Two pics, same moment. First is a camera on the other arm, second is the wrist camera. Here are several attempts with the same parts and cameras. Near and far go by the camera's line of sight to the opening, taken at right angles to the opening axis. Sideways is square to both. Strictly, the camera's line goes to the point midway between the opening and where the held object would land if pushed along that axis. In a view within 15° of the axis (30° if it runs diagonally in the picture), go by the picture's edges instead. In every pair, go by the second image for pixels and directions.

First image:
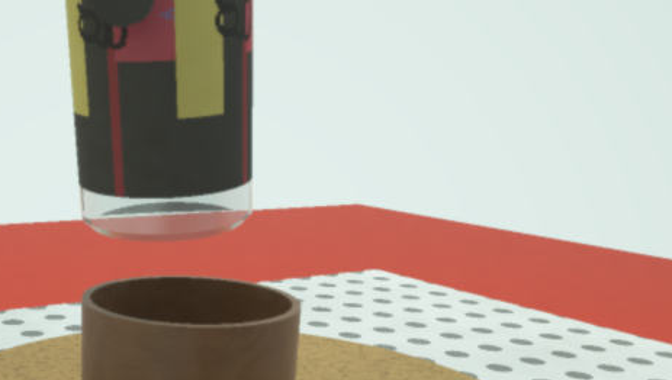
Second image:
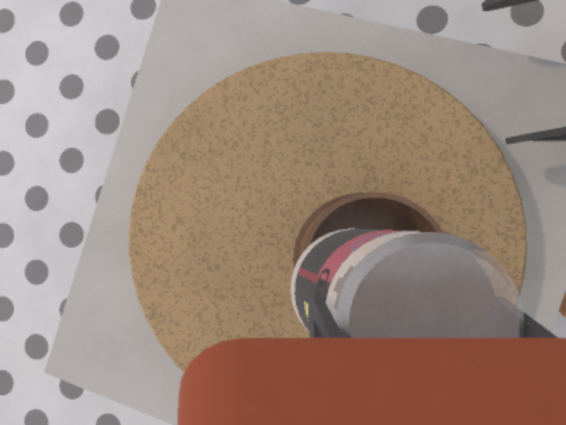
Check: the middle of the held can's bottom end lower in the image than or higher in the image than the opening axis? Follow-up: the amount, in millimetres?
8 mm lower
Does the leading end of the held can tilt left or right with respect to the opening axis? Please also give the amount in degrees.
7.4 degrees left
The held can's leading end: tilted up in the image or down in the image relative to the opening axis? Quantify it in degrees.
2.3 degrees up

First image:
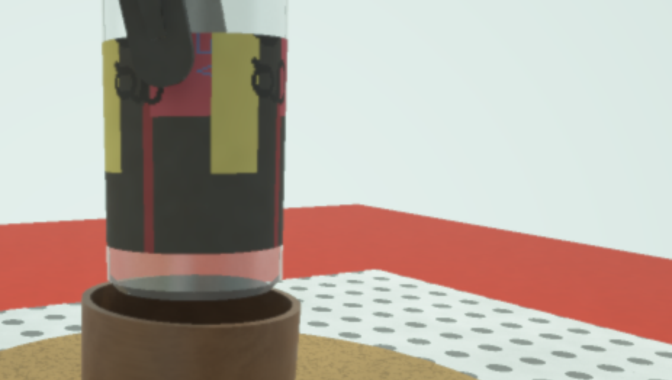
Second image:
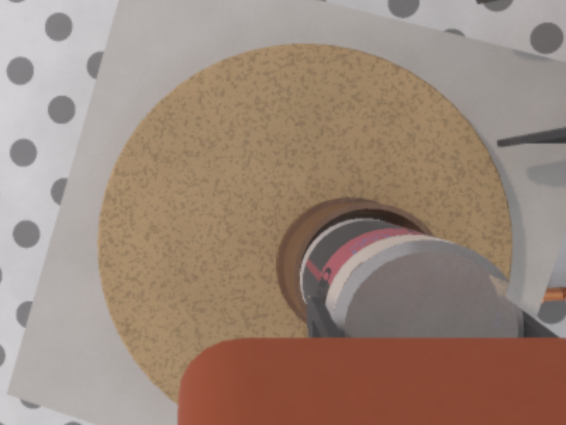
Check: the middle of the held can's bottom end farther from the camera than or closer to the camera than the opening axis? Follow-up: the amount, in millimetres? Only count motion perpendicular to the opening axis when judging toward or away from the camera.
3 mm closer
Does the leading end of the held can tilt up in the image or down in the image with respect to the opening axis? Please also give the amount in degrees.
3.7 degrees up
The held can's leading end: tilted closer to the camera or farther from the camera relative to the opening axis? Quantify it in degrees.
0.8 degrees farther

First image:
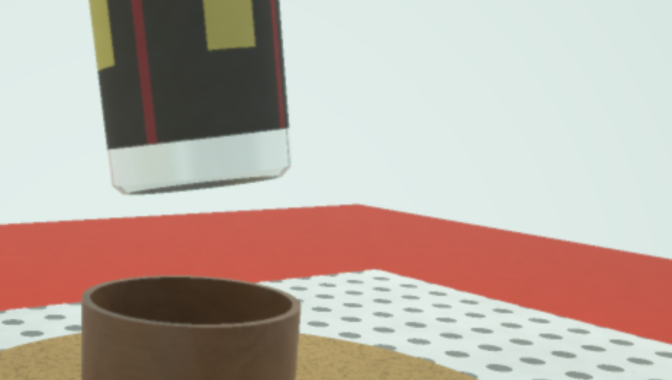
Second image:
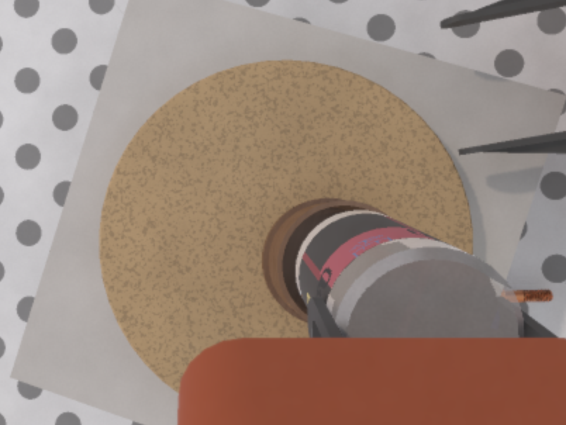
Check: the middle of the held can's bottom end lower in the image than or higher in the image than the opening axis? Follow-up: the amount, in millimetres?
1 mm higher
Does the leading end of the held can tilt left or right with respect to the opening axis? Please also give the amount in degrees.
1.7 degrees right
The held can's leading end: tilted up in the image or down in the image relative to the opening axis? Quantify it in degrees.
8.9 degrees up
